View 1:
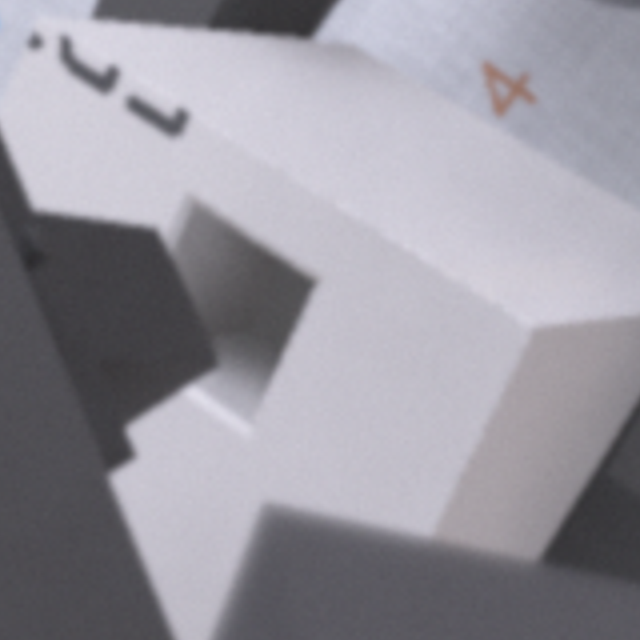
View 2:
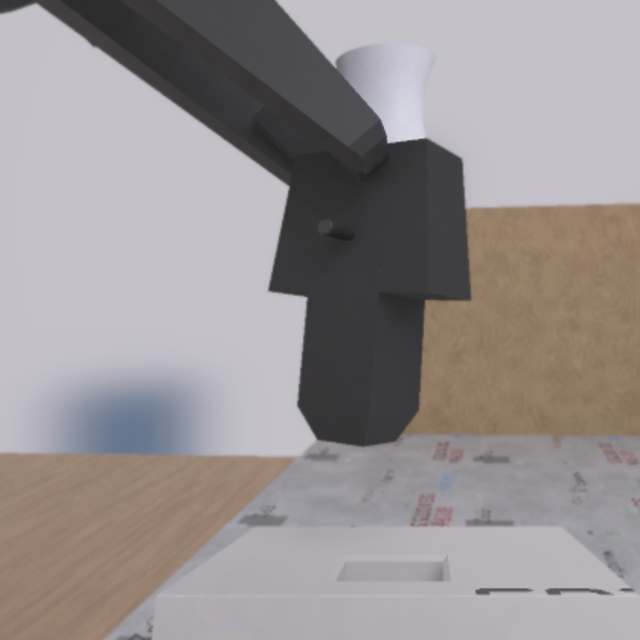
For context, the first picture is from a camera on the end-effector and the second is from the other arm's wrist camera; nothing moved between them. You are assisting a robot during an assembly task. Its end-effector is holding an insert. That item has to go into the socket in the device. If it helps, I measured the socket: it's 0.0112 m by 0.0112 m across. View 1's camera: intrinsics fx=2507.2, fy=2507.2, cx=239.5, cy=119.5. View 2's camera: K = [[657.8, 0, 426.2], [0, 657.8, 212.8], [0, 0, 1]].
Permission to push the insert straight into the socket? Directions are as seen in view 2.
No. Tilt the insert's tail end 3° left and 5° away from the camera, pivoting on its tip. Twist it 31° counterclockwise, as seen from its tail end. Shift the insert 4 mm right and 1 mm away from the camera. Then slide it straight in.
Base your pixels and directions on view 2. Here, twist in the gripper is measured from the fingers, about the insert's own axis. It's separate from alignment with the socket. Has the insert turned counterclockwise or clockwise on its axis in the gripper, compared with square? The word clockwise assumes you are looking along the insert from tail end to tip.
Clockwise
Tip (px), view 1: [161, 338]
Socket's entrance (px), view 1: [217, 313]
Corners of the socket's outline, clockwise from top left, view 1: [189, 202], [313, 282], [246, 426], [126, 343]
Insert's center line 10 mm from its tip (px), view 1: [66, 330]
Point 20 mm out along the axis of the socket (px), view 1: [40, 328]
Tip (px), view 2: [357, 440]
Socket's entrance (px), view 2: [391, 566]
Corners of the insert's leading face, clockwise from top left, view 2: [317, 440], [351, 435], [395, 441], [363, 447]
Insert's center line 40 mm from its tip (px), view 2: [381, 101]
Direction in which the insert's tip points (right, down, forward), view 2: [-0.05, 0.98, -0.20]
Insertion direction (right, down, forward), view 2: [0.00, 0.96, -0.28]
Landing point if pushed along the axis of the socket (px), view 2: [353, 569]
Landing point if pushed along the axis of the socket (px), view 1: [269, 327]
